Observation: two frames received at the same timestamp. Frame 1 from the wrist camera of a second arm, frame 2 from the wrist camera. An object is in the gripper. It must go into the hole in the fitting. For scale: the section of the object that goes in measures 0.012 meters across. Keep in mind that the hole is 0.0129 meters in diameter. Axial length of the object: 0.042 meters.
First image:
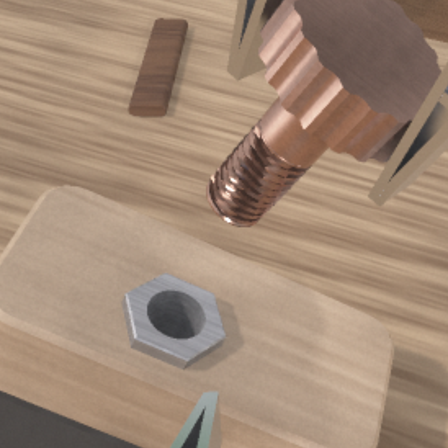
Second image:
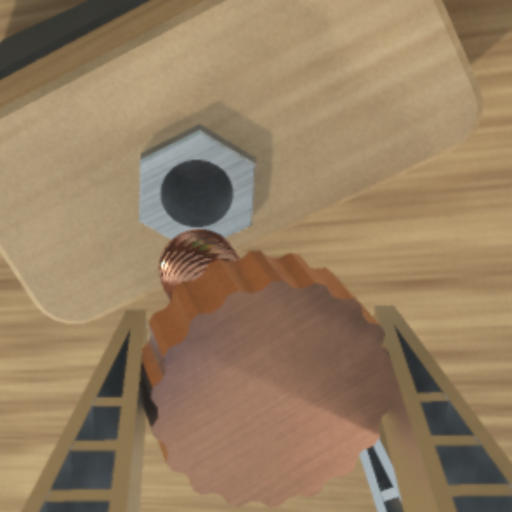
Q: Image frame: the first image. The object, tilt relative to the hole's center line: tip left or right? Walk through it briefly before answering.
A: Tip at x=232, y=201
30 mm back along its center line: x=327, y=96
If it were straight, that would be at x=291, y=70
The difference has a component of 43.4 px right
At about 6.38 px/mm, that's 43.4 / 6.38 = 6.8 mm
Its rear end leans asin(6.8 / 30) = 13° that way, so its tip points left
So: left
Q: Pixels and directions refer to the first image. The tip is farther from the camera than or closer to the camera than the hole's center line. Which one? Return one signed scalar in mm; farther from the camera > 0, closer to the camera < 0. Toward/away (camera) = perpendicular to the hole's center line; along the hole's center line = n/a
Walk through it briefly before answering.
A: The first image: tip at x=232, y=201, hole at x=176, y=314
The second image: tip at x=196, y=264, hole at x=196, y=194
Let g be the gap along the axis, d the offset away from the first image's camera, and s the offset to the right in the first image
s ≈ 1.1 mm
In the first image it looks 23.1 mm out along the axis: 0.64 g + 0.77 d = 23.1
In the second image it looks 10.4 mm out along the axis: 0.38 g - 0.82 d - 0.43 s = 10.4
Solving: g = 33.4 mm, d = 2.2 mm
So: 2.2
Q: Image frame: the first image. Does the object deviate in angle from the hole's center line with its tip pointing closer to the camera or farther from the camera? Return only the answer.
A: farther
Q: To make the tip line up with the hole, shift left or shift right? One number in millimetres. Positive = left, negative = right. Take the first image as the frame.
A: 1.1
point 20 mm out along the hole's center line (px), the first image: x=203, y=253
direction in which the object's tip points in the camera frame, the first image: [-0.55, 0.43, 0.72]
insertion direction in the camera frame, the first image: [-0.36, 0.56, 0.75]
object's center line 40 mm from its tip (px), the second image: x=270, y=390
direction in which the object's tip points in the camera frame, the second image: [-0.21, -0.35, 0.91]
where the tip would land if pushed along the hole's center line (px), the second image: x=196, y=181
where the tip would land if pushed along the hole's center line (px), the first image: x=184, y=309
